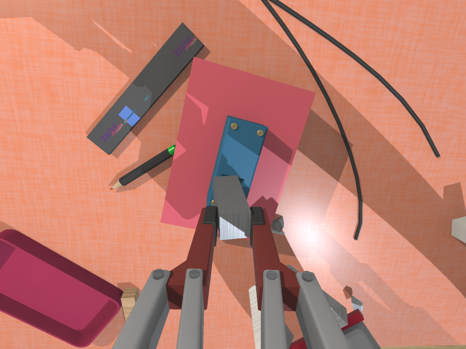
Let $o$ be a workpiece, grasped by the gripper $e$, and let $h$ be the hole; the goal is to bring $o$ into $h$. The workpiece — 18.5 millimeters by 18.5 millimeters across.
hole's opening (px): (230, 187)
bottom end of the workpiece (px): (225, 186)
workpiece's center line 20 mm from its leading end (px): (228, 200)
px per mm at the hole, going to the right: 1.2
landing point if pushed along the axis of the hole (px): (224, 181)
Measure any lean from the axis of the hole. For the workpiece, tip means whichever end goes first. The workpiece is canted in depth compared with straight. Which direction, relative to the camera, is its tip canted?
Toward the camera
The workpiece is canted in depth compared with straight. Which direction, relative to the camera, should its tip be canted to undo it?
Away from the camera
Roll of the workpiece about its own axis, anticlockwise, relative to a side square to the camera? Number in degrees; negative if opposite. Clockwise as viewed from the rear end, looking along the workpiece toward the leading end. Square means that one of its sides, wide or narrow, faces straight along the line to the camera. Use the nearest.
-12
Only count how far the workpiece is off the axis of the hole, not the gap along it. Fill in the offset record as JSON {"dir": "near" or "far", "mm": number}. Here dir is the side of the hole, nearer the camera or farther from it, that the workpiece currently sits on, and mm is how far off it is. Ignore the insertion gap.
{"dir": "near", "mm": 5.6}
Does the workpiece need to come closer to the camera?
No.
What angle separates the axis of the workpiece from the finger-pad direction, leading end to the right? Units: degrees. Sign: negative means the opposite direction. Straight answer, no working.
-9
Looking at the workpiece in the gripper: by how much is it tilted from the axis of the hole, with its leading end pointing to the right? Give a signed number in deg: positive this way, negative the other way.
-3
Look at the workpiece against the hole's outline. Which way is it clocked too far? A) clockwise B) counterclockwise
B
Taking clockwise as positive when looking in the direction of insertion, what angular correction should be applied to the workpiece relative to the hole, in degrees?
15°
